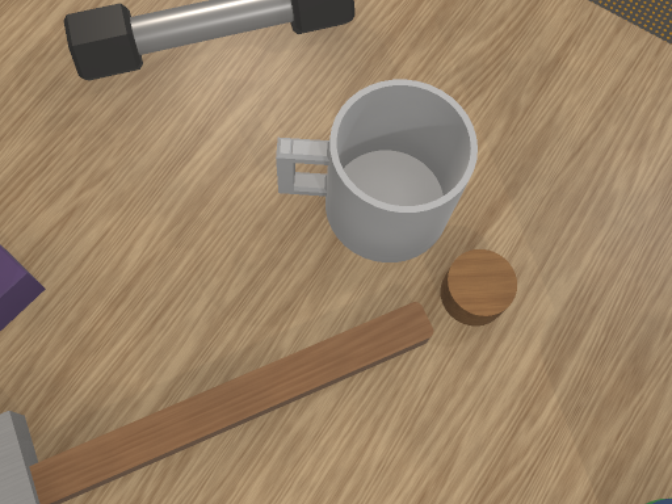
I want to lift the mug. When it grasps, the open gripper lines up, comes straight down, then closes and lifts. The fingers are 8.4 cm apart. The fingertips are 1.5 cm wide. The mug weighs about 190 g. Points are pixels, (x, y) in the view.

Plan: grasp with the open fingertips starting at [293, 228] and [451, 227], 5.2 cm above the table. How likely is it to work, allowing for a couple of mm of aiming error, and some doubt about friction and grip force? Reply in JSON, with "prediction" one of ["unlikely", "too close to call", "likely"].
{"prediction": "unlikely"}
